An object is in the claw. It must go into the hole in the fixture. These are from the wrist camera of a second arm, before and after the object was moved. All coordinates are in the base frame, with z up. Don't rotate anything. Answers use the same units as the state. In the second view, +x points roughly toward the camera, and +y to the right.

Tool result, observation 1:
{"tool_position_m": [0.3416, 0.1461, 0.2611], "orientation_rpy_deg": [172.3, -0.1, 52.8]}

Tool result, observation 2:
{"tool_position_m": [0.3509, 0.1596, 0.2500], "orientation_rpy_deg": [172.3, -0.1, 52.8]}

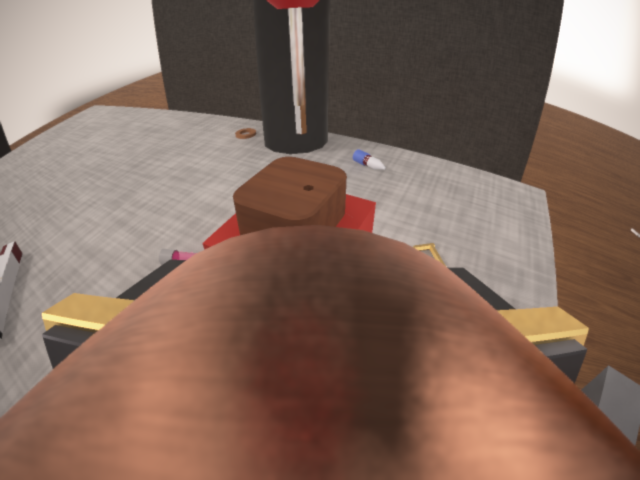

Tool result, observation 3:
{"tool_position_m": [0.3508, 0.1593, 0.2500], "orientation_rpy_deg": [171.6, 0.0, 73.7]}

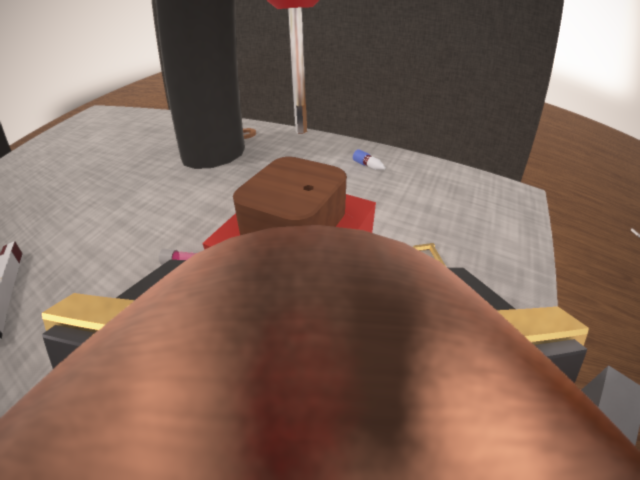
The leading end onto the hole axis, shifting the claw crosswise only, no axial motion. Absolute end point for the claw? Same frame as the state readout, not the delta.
[0.3532, 0.1614, 0.2500]
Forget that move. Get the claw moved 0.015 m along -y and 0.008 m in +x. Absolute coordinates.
[0.3588, 0.1443, 0.2500]
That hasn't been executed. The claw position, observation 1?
[0.3416, 0.1461, 0.2611]
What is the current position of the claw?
[0.3508, 0.1593, 0.2500]
